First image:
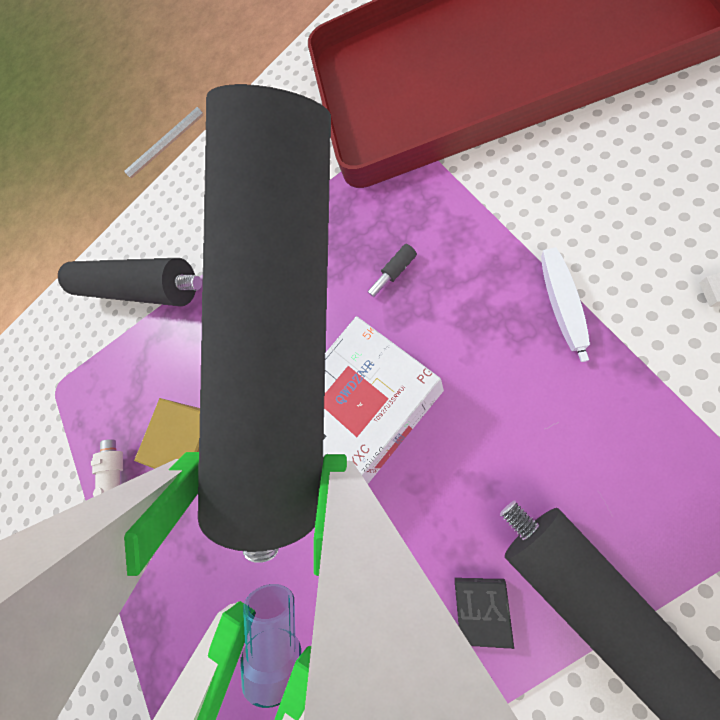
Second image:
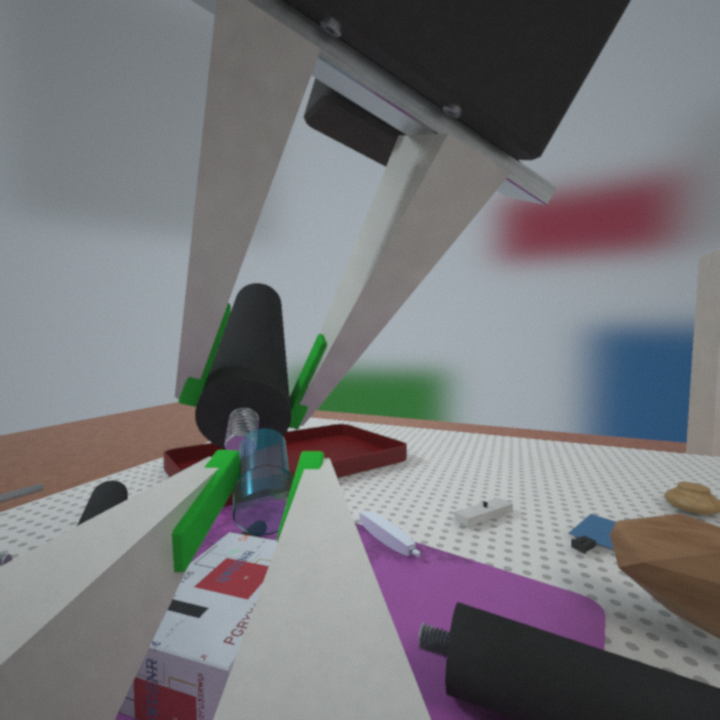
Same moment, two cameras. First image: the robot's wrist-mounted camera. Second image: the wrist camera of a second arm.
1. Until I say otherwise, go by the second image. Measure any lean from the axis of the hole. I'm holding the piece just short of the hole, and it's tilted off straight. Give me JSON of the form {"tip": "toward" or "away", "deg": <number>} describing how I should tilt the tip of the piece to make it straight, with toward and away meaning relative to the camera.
{"tip": "toward", "deg": 2}
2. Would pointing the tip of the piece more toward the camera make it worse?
No
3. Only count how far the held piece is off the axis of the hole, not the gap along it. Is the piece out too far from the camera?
Yes
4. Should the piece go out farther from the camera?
No
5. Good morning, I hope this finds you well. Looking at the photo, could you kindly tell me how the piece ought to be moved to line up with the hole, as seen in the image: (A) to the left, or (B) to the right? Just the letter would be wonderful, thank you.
B
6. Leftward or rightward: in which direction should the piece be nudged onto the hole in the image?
Rightward
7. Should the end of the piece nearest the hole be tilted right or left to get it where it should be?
right
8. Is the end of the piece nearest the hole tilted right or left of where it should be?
left
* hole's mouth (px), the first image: (269, 601)
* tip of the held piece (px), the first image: (261, 550)
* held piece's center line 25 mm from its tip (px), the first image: (262, 470)
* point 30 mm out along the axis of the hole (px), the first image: (265, 496)
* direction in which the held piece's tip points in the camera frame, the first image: [-0.08, 0.96, 0.27]
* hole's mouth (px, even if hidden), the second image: (262, 444)
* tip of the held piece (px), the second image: (240, 446)
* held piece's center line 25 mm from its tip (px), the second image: (246, 397)
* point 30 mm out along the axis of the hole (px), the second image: (259, 387)
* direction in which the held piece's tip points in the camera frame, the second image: [0.15, 0.54, -0.83]
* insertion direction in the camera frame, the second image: [0.24, 0.51, -0.83]
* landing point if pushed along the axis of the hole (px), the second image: (240, 465)
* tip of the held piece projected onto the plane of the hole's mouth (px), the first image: (262, 575)
